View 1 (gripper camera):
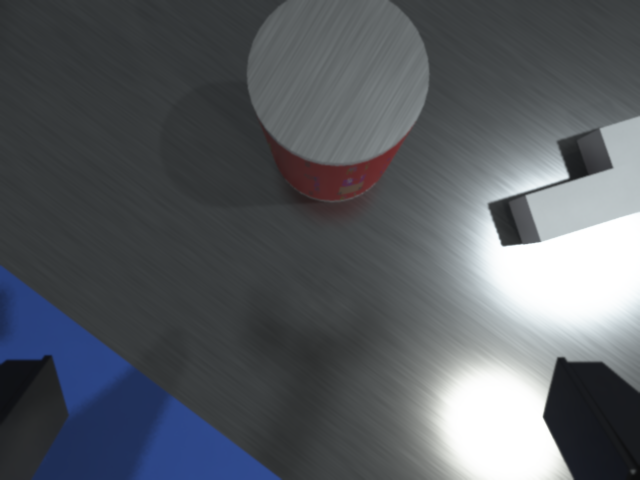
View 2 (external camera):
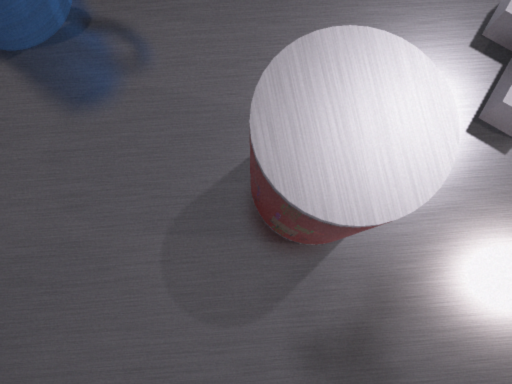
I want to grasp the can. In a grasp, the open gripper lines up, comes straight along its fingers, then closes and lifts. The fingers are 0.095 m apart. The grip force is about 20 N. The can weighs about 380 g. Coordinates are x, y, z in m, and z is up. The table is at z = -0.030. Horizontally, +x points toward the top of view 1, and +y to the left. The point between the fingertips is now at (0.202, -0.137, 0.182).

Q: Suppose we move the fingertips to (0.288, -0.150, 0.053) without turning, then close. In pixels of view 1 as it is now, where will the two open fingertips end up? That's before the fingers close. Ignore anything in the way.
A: (238, 132) and (447, 132)

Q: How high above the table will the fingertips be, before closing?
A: 0.083 m

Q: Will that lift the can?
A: Yes
